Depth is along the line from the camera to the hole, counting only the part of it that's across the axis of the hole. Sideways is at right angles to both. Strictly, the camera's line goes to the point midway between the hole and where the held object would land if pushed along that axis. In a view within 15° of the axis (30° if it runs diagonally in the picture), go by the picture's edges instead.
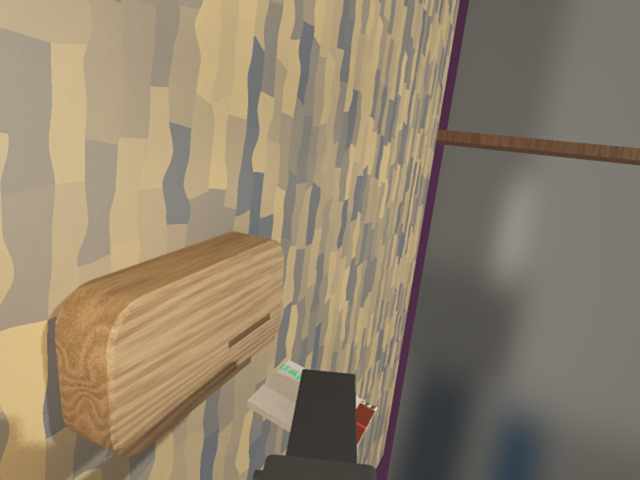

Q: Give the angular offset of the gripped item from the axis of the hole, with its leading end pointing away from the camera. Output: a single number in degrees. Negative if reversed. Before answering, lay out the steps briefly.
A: If it were straight, the gripped item would be seen about 66° from end-on
It's seen about 74° from end-on
Its tail end leans 74 - 66 = 8° away from the camera, so its leading end points toward the camera
Final answer: -8
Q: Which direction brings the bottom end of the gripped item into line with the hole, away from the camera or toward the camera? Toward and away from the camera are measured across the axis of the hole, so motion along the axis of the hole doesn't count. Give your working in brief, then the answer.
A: Leading end at (268, 380), hole at (250, 329)
Gap along the axis ≈ 12.8 mm
Pushed straight in, it lands at (233, 368)
Its miss has a component of 2.9 px toward the camera
Scale that way ≈ 1.48 px/mm
Offset = 2.9 / 1.48 = 2.0 mm
Final answer: away
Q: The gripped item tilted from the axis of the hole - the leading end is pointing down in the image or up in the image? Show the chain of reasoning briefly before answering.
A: Leading end at (268, 380)
30 mm back along its center line: (356, 431)
If it were straight, that would be at (360, 414)
The difference has a component of 18.3 px down in the image
At about 3.77 px/mm, that's 18.3 / 3.77 = 4.9 mm
Its tail end leans asin(4.9 / 30) = 9° that way, so its leading end points up in the image
Final answer: up
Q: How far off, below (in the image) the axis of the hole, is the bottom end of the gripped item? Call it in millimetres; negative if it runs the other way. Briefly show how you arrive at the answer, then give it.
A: Leading end at (268, 380), hole at (250, 329)
Gap along the axis ≈ 12.8 mm
Pushed straight in, it lands at (233, 368)
Its miss has a component of 42.1 px down in the image
Scale that way ≈ 3.23 px/mm
Offset = 42.1 / 3.23 = 13.0 mm
Final answer: +13.0
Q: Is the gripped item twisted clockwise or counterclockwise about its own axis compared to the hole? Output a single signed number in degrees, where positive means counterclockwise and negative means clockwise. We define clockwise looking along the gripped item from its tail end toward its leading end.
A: +1
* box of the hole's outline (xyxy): [228, 312, 270, 349]
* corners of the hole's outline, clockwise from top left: (228, 341), (270, 312), (269, 319), (228, 349)
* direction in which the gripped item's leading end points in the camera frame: [-0.87, -0.38, 0.31]
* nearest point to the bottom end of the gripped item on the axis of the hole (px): (284, 340)
